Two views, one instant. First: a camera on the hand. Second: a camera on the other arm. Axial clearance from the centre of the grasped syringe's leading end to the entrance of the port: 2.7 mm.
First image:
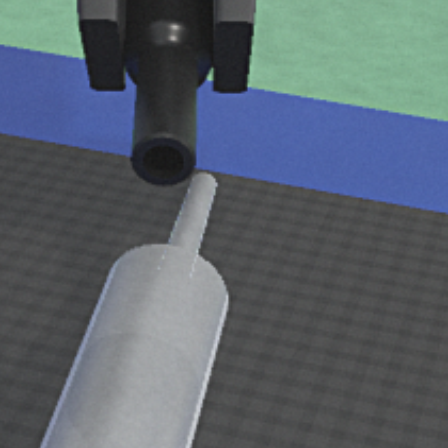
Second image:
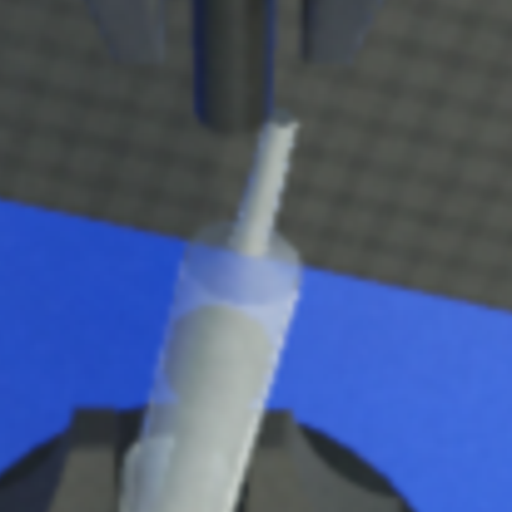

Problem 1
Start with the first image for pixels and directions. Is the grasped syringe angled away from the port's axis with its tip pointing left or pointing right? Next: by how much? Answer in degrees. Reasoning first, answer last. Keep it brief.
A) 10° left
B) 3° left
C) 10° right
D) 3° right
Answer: Tip at x=204, y=183
30 mm back along its center line: x=155, y=332
If it were straight, that would be at x=203, y=350
The difference has a component of 48.9 px left
At about 9.04 px/mm, that's 48.9 / 9.04 = 5.4 mm
Its tail end leans asin(5.4 / 30) = 10° that way, so its tip points right
Answer: C

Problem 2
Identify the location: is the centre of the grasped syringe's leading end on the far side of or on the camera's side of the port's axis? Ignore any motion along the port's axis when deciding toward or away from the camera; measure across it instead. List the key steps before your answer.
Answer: The first image: tip at x=204, y=183, port at x=163, y=162
The second image: tip at x=282, y=118, port at x=233, y=109
Let g be the gap along the axis, d the offset away from the first image's camera, and s the offset to the right in the first image
s ≈ 5.3 mm
In the first image it looks 2.5 mm out along the axis: 0.6 g + 0.8 d - 0.02 s = 2.5
In the second image it looks 1.0 mm out along the axis: 0.71 g - 0.7 d - 0.01 s = 1.0
Solving: g = 2.7 mm, d = 1.2 mm
Answer: Far side

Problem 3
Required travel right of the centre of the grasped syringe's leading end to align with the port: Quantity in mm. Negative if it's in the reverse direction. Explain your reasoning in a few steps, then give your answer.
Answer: Tip at x=204, y=183, port at x=163, y=162
Gap along the axis ≈ 2.7 mm
Pushed straight in, it lands at x=204, y=170
Its miss has a component of 41.0 px right
Scale that way ≈ 7.68 px/mm
Offset = 41.0 / 7.68 = 5.3 mm
Answer: -5.3

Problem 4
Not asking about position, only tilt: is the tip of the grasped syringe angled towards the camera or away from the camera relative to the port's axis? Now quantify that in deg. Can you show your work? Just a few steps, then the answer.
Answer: If it were straight, the grasped syringe would be seen about 38° from end-on
It's seen about 35° from end-on
Its tail end leans 38 - 35 = 3° towards the camera, so its tip points away from the camera
Answer: 3° away

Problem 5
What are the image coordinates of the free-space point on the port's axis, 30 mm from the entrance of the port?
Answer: x=156, y=324

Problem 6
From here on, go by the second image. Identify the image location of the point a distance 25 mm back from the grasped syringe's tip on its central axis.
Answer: x=240, y=273

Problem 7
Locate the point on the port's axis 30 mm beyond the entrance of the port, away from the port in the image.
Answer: x=233, y=285

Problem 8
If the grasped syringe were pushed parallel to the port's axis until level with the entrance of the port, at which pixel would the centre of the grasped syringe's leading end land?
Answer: x=282, y=101
